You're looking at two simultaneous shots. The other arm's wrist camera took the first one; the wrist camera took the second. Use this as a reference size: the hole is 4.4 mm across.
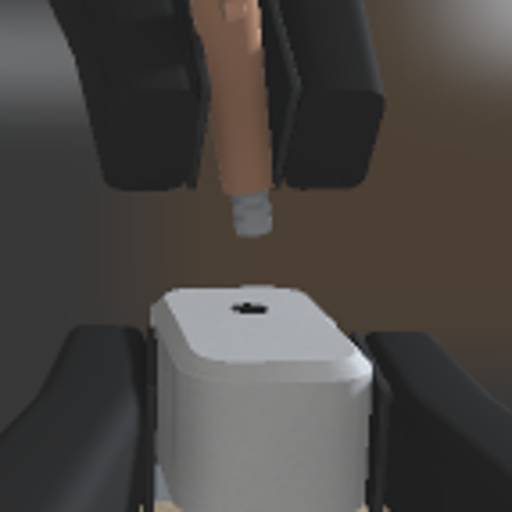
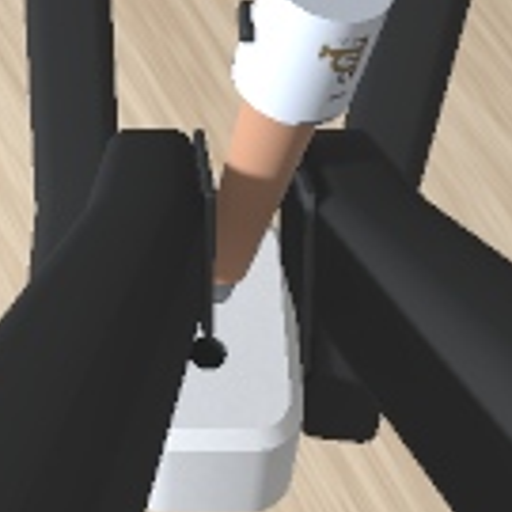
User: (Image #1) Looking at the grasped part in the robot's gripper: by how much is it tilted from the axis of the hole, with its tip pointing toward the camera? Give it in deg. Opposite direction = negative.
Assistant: -2.6

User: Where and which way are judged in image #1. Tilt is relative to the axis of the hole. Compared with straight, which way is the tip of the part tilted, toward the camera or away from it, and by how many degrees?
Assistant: Away from the camera, 2.6°

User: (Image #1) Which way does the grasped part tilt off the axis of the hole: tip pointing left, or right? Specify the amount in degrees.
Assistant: Right, 9.4 deg

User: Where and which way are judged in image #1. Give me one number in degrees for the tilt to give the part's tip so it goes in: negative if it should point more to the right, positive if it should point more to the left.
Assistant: +9.4°

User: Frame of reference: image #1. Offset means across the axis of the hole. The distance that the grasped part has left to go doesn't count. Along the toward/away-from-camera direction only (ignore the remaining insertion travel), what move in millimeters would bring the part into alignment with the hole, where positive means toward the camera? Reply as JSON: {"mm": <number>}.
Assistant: {"mm": -2.1}

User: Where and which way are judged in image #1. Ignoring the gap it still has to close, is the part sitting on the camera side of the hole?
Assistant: Yes
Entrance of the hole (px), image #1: (249, 308)
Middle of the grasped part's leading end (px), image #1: (254, 231)
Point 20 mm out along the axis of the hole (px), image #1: (256, 132)
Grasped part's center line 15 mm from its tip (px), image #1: (236, 97)
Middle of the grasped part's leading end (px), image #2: (213, 289)
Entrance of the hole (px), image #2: (207, 353)
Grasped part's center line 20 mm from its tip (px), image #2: (256, 174)
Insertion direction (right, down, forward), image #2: [-0.04, 0.75, 0.67]
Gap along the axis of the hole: 9.4 mm
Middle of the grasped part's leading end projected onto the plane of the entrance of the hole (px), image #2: (209, 336)
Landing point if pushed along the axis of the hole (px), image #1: (251, 314)

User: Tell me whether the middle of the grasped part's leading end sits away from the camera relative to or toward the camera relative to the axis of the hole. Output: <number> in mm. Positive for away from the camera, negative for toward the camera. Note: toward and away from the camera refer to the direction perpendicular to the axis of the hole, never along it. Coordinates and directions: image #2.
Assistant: 2.1

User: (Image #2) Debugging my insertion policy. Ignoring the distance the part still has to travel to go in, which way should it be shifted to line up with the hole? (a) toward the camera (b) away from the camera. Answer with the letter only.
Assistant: a
